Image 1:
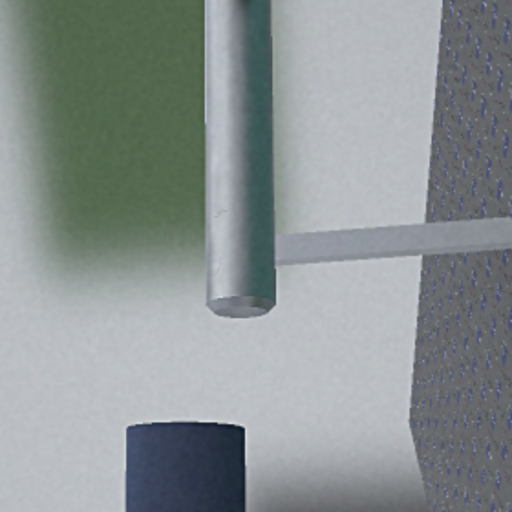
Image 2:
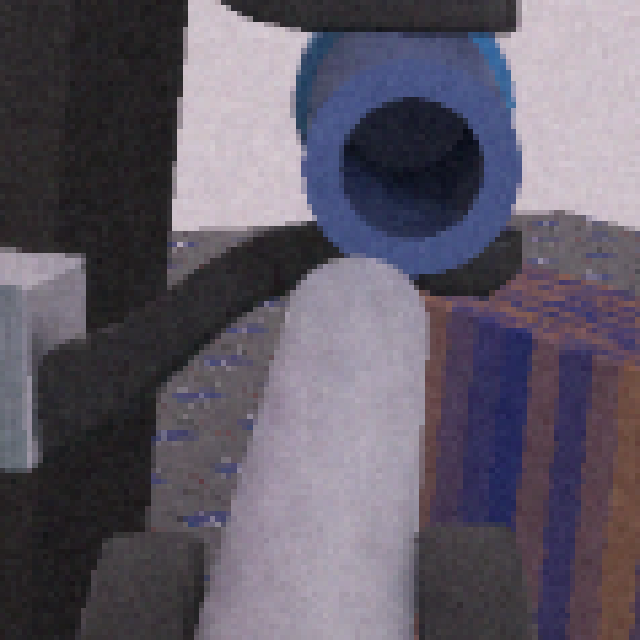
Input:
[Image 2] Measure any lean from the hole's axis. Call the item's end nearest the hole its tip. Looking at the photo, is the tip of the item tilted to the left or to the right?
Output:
To the right.

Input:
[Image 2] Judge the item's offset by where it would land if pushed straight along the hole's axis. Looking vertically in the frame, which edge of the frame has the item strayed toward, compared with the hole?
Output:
The bottom edge

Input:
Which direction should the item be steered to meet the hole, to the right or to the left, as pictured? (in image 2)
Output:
It should be steered to the right.
